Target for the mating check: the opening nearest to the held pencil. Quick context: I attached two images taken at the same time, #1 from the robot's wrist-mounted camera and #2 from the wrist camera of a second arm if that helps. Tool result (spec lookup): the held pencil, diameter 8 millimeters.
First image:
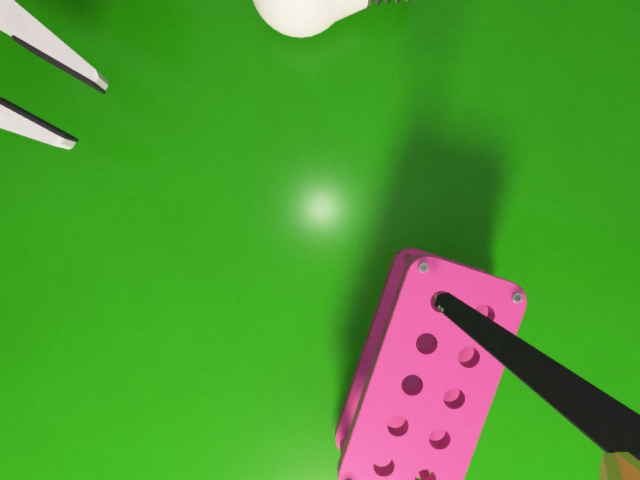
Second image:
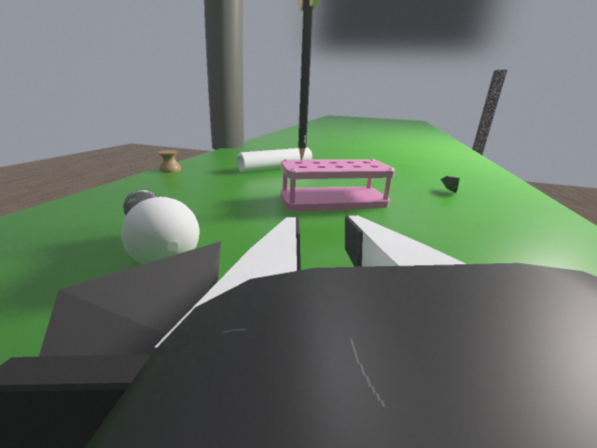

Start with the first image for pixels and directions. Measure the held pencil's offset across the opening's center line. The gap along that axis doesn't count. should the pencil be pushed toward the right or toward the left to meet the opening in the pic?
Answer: toward the right
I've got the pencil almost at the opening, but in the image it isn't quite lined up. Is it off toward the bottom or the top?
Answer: top
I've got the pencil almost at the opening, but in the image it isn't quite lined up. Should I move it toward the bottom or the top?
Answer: bottom
